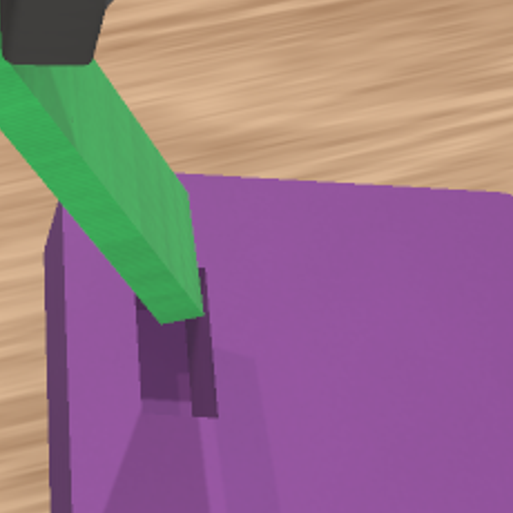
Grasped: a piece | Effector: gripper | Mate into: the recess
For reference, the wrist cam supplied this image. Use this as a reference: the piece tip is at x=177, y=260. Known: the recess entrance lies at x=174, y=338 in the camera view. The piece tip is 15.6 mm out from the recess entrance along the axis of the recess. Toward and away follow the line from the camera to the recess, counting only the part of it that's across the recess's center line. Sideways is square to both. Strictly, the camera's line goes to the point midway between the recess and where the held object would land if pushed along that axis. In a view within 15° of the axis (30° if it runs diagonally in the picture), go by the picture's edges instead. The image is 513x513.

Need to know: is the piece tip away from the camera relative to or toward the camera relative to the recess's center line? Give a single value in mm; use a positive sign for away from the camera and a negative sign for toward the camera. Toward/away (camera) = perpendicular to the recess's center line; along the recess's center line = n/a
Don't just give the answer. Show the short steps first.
Lower end at x=177, y=260, recess at x=174, y=338
Gap along the axis ≈ 15.6 mm
Pushed straight in, it lands at x=151, y=319
Its miss has a component of 7.3 px away from the camera
Scale that way ≈ 7.35 px/mm
Offset = 7.3 / 7.35 = 1.0 mm
Answer: 1.0

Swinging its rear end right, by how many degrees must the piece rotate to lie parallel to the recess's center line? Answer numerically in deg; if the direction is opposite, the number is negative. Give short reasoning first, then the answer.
Lower end at x=177, y=260
30 mm back along its center line: x=80, y=133
If it were straight, that would be at x=238, y=120
The difference has a component of 138.4 px left
At about 10.32 px/mm, that's 138.4 / 10.32 = 13.4 mm
Its rear end leans asin(13.4 / 30) = 27° that way, so its lower end points right
Answer: 27

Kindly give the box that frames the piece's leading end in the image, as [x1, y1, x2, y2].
[156, 204, 198, 319]

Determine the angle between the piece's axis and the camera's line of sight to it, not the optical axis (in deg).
31 degrees

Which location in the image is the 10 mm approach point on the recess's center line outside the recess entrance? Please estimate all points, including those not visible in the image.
x=191, y=302

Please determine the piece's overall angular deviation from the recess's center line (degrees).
30 degrees

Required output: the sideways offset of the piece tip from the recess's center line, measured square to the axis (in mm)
3.5 mm
